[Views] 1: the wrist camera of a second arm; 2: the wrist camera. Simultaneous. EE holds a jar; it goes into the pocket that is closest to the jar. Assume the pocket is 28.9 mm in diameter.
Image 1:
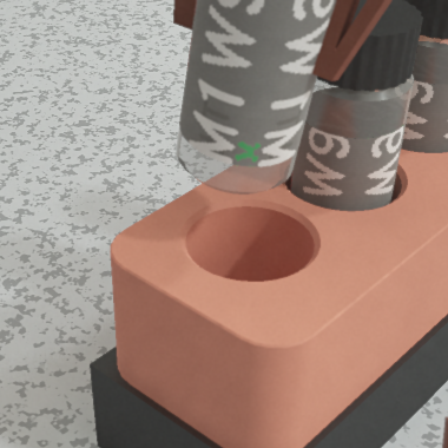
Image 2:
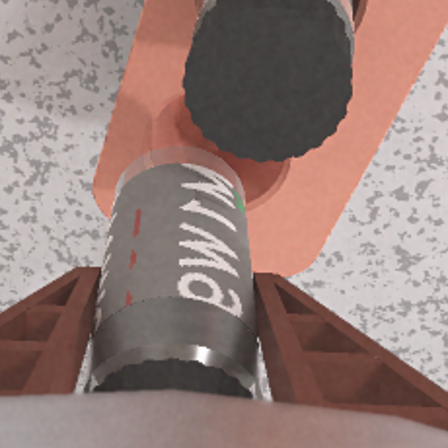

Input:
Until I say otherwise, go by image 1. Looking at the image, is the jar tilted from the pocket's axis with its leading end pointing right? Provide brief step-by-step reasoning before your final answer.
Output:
Leading end at (233, 164)
30 mm back along its center line: (259, 29)
If it were straight, that would be at (239, 24)
The difference has a component of 20.4 px right
At about 5.35 px/mm, that's 20.4 / 5.35 = 3.8 mm
Its tail end leans asin(3.8 / 30) = 7° that way, so its leading end points left
Answer: No

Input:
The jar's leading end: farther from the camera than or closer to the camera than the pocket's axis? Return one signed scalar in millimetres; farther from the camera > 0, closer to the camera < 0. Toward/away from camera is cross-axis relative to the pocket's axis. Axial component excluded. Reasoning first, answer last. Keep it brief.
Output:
Image 1: leading end at (233, 164), pocket at (250, 238)
Image 2: leading end at (179, 197), pocket at (215, 154)
Let g be the gap along the axis, d the offset away from image 1's camera, and s the offset to the right in image 1
s ≈ -4.6 mm
In image 1 it looks 15.2 mm out along the axis: 0.82 g + 0.58 d + 0.01 s = 15.2
In image 2 it looks 9.6 mm out along the axis: 0.51 g - 0.74 d - 0.44 s = 9.6
Solving: g = 17.4 mm, d = 1.7 mm
Answer: 1.7

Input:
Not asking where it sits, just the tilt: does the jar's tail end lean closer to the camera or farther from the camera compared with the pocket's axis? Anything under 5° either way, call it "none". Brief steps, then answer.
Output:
Leading end at (233, 164)
30 mm back along its center line: (259, 29)
If it were straight, that would be at (239, 24)
The difference has a component of 3.2 px closer to the camera
At about 2.18 px/mm, that's 3.2 / 2.18 = 1.5 mm
Its tail end leans asin(1.5 / 30) = 3° that way, so its leading end points farther from the camera
Answer: none

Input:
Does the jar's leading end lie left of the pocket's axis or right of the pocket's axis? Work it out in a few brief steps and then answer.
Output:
Leading end at (233, 164), pocket at (250, 238)
Gap along the axis ≈ 17.4 mm
Pushed straight in, it lands at (229, 232)
Its miss has a component of 20.6 px left
Scale that way ≈ 4.47 px/mm
Offset = 20.6 / 4.47 = 4.6 mm
Answer: Left
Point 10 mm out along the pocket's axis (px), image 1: (252, 199)
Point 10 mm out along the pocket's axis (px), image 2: (209, 179)
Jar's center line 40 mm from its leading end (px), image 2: (174, 344)
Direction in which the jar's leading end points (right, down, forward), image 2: [0.04, -0.58, 0.81]
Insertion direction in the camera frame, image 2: [0.18, -0.57, 0.80]
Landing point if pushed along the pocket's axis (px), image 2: (192, 152)
